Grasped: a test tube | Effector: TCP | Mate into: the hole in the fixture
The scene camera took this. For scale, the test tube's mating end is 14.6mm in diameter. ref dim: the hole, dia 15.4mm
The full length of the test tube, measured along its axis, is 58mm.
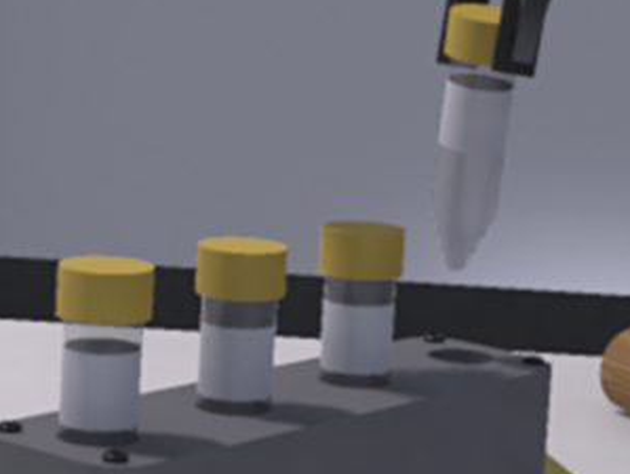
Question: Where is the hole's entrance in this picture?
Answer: [461, 356]
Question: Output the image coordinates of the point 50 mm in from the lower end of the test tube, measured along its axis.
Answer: [485, 48]
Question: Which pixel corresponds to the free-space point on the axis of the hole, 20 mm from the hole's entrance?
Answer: [467, 267]
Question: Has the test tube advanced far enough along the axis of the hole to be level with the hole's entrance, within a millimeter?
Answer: No
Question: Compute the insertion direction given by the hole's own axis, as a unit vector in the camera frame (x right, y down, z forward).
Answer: [-0.06, 0.99, 0.11]
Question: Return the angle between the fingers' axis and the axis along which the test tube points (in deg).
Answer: 14°
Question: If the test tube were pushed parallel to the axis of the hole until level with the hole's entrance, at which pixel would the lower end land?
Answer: [448, 354]
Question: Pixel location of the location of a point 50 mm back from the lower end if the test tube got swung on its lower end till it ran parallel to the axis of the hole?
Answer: [469, 42]
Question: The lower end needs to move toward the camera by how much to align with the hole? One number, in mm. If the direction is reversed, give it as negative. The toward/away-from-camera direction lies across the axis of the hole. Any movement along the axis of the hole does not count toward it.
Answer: 1
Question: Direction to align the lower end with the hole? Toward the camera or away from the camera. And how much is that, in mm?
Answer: Toward, 1 mm
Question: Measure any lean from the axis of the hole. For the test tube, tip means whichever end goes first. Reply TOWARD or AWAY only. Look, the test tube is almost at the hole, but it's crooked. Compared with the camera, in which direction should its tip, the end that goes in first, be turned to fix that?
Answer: TOWARD
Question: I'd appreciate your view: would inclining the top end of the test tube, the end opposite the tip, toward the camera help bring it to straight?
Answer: No
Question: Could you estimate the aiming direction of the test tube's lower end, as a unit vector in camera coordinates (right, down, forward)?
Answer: [-0.13, 0.96, 0.24]
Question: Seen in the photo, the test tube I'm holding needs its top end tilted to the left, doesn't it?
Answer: Yes
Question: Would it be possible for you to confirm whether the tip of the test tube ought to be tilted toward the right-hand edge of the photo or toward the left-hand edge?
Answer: It ought to be tilted toward the right-hand edge.
